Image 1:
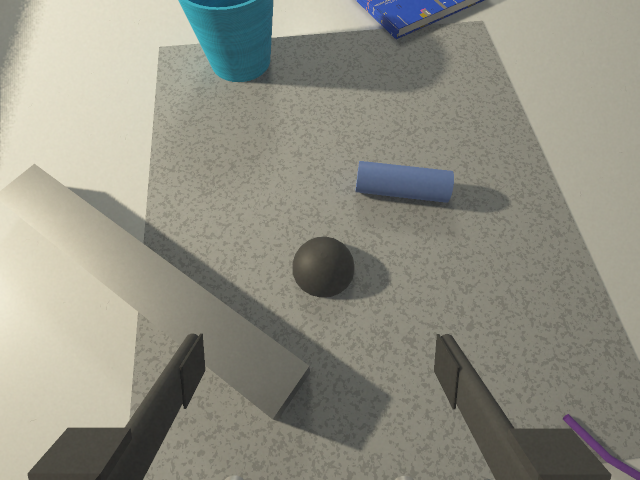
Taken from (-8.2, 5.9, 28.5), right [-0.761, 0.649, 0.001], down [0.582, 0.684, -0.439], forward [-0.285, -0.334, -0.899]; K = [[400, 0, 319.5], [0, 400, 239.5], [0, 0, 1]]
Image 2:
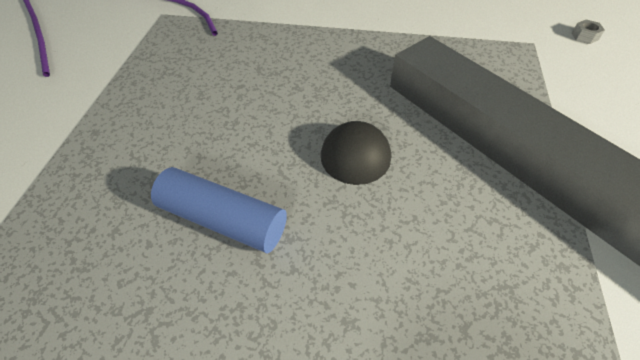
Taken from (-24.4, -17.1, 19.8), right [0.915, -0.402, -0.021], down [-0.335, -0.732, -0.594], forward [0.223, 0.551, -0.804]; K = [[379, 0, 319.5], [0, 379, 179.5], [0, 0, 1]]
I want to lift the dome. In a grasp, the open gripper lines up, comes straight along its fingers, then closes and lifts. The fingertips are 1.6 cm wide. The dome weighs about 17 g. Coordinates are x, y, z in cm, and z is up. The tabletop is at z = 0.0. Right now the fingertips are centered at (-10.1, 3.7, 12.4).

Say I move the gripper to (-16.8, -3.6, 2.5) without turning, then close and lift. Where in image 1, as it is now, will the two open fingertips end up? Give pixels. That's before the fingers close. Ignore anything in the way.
(261, 238) and (386, 239)

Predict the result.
It slips out of the fingers as they lift.

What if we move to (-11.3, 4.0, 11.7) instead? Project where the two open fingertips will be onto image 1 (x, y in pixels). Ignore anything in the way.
(235, 341) and (453, 341)

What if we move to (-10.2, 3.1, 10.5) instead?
(210, 347) and (415, 348)
